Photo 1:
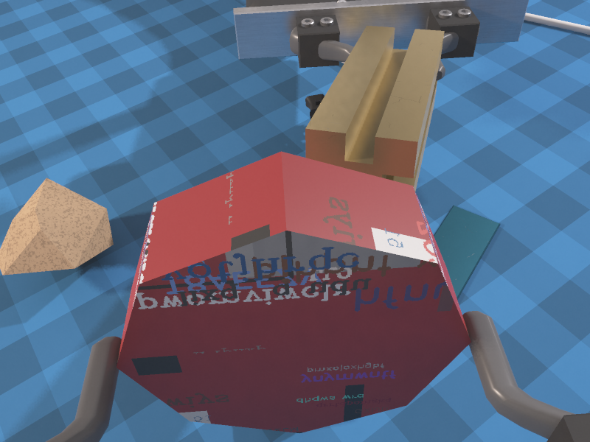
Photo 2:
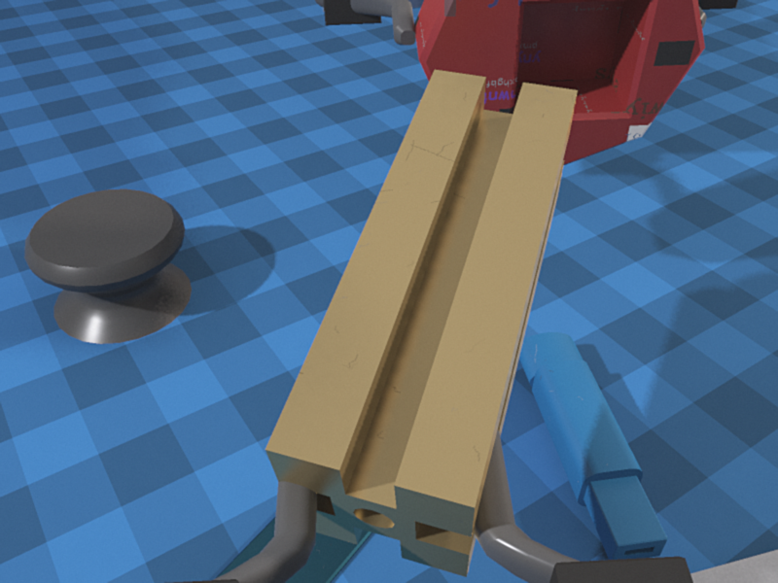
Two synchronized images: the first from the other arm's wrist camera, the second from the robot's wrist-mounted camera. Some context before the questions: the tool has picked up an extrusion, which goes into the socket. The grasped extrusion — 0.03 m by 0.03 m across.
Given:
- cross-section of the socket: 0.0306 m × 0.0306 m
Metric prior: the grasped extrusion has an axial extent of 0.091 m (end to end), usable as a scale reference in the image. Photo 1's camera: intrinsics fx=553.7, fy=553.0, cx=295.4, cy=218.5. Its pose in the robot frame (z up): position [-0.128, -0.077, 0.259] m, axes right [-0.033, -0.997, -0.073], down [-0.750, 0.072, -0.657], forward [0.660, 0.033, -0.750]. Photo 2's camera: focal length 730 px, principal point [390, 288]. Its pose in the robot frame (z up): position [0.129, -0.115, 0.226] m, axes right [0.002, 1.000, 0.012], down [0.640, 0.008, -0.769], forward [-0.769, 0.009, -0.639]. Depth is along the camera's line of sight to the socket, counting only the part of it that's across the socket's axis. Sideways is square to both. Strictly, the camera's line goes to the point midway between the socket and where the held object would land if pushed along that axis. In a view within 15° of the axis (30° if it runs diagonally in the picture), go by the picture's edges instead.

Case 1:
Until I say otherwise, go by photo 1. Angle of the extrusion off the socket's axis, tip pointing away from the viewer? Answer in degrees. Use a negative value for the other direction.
-10
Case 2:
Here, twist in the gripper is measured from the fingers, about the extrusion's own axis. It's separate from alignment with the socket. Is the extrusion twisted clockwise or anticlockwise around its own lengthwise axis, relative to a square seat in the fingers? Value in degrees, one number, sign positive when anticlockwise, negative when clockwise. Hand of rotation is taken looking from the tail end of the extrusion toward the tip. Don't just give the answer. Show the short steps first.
Across its tip, its midline runs from [305, 175] to [411, 190]
Square in the fingers, that would run from [305, 177] to [412, 189]
So it's rolled about 1° anticlockwise
Answer: 1
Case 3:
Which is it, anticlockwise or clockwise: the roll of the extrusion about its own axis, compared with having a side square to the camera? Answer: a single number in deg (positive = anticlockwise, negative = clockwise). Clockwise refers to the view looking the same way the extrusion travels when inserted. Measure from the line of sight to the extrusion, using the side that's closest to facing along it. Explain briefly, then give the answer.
Across its tip, its midline runs from [305, 175] to [411, 190]
Square to the camera, that would run from [307, 164] to [408, 201]
So it's rolled about 14° clockwise
Answer: -14
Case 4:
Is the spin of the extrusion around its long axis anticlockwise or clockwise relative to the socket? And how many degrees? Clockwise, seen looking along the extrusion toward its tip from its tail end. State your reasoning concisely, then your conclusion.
Across its tip, its midline runs from [305, 175] to [411, 190]
Matched to the socket, that would run from [305, 175] to [411, 190]
So it's rolled about 0°
Answer: 0 deg
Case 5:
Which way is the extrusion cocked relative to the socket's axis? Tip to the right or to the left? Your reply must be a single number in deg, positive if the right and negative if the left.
-19
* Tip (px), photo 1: [357, 183]
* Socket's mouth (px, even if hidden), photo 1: [271, 279]
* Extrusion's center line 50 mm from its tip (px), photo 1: [385, 107]
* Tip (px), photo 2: [499, 136]
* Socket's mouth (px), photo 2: [579, 63]
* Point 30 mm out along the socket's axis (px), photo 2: [608, 126]
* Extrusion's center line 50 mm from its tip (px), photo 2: [442, 309]
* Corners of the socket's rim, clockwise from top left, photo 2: [525, 6], [652, 1], [627, 113], [513, 118]
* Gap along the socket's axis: 32.3 mm
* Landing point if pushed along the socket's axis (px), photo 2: [481, 67]
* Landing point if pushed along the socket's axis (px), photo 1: [376, 271]
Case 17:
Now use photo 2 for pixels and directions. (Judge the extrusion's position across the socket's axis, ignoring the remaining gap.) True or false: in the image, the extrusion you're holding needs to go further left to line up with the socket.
False
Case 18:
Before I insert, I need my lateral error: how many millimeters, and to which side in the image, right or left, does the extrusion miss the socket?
22.9 mm, left
